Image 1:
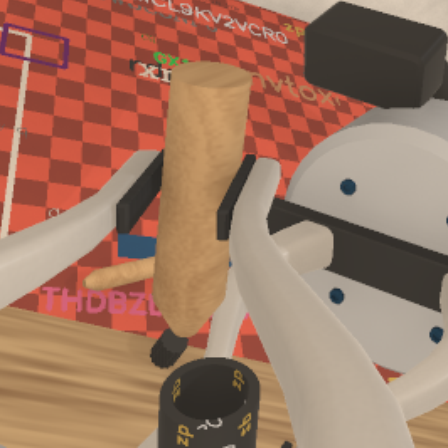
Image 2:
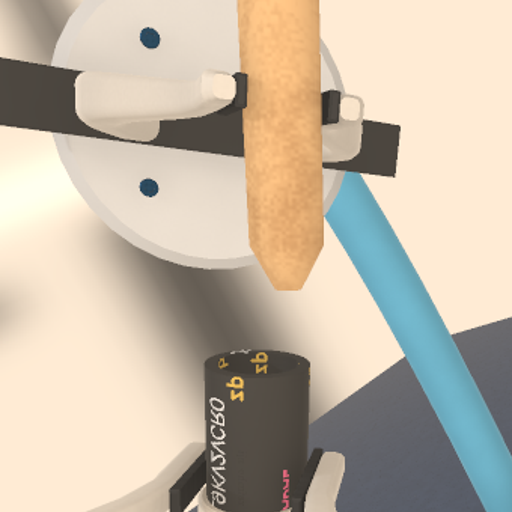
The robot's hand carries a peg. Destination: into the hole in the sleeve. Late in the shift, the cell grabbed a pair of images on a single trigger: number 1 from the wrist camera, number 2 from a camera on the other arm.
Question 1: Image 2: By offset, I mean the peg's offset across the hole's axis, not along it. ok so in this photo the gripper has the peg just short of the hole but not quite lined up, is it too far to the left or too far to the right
too far to the right
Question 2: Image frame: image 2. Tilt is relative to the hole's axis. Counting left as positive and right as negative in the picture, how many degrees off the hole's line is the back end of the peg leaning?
3°
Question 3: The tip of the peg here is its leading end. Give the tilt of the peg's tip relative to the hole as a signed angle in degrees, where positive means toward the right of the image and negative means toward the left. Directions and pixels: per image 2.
+3°
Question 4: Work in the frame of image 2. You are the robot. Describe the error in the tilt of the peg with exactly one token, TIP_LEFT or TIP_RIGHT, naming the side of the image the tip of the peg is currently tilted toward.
TIP_RIGHT
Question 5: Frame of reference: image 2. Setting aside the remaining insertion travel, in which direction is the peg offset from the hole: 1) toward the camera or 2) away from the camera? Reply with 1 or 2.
2
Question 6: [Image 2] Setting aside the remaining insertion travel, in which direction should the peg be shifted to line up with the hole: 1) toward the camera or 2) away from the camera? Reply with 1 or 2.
1
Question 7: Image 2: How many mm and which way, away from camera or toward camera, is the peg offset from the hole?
1.4 mm away from the camera.
